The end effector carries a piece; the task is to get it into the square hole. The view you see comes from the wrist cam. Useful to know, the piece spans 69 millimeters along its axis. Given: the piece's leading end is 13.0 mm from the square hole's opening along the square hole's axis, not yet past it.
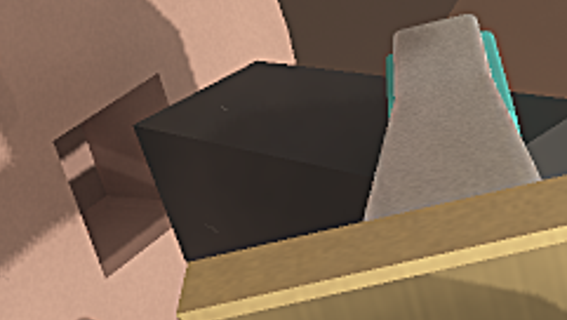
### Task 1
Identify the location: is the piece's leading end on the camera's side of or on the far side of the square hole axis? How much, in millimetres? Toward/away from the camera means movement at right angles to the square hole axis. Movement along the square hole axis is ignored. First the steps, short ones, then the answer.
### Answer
Leading end at x=221, y=160, square hole at x=132, y=174
Gap along the axis ≈ 13.0 mm
Pushed straight in, it lands at x=160, y=157
Its miss has a component of 27.0 px away from the camera
Scale that way ≈ 4.67 px/mm
Offset = 27.0 / 4.67 = 5.8 mm
So: 5.8 mm to the far side

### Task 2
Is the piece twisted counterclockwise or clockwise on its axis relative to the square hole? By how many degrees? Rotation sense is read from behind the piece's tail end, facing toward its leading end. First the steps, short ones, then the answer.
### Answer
Across its leading end, its midline runs from x=196, y=91 to x=245, y=227
Matched to the square hole, that would run from x=196, y=91 to x=245, y=227
So it's rolled about 0°
So: 0 deg

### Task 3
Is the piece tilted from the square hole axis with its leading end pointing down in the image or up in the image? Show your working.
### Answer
Leading end at x=221, y=160
30 mm back along its center line: x=339, y=188
If it were straight, that would be at x=381, y=170
The difference has a component of 20.7 px down in the image
At about 7.34 px/mm, that's 20.7 / 7.34 = 2.8 mm
Its tail end leans asin(2.8 / 30) = 5° that way, so its leading end points up in the image
So: up

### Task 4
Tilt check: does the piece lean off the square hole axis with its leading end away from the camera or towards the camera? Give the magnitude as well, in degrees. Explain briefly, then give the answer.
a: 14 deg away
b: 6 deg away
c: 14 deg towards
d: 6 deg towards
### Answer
If it were straight, the piece would be seen about 47° from end-on
It's seen about 33° from end-on
Its tail end leans 47 - 33 = 14° towards the camera, so its leading end points away from the camera
So: a
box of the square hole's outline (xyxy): [52, 72, 202, 279]
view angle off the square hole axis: 44 deg
